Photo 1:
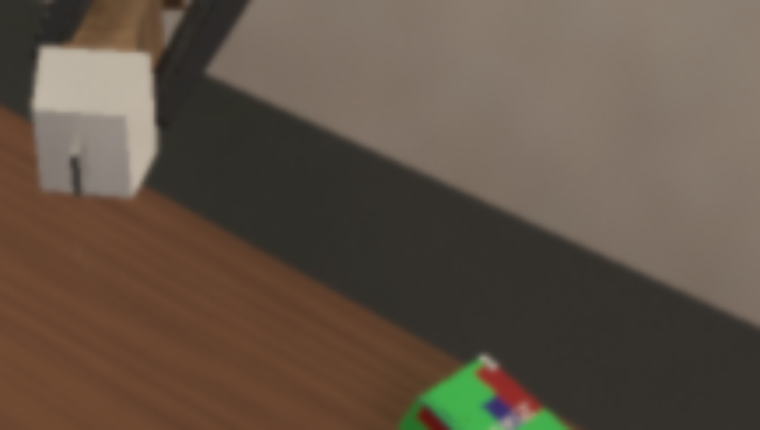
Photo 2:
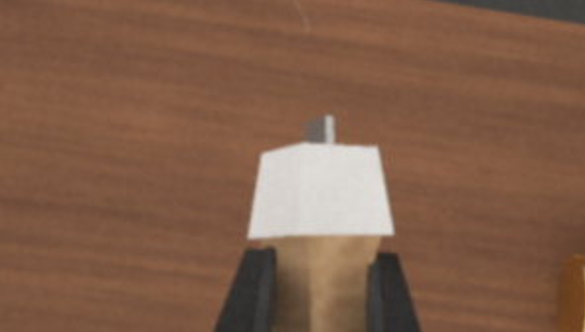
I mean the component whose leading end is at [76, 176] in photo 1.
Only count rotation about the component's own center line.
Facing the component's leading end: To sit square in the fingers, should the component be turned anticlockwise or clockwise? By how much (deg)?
clockwise, 29°

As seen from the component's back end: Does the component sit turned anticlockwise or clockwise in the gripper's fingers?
clockwise

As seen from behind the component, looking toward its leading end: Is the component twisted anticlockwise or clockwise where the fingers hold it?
clockwise

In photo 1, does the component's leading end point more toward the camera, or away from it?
toward
